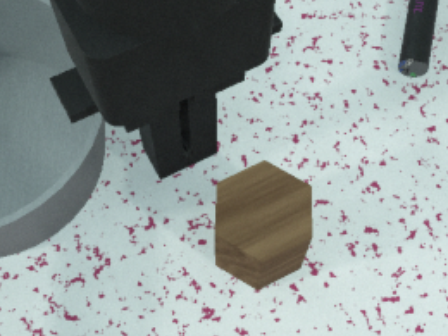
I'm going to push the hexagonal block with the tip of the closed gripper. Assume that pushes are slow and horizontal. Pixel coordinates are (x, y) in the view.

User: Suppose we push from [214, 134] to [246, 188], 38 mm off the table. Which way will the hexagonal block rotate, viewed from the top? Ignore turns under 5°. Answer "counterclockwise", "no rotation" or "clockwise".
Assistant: no rotation

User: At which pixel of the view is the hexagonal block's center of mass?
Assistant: [260, 227]

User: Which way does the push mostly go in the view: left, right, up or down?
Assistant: down
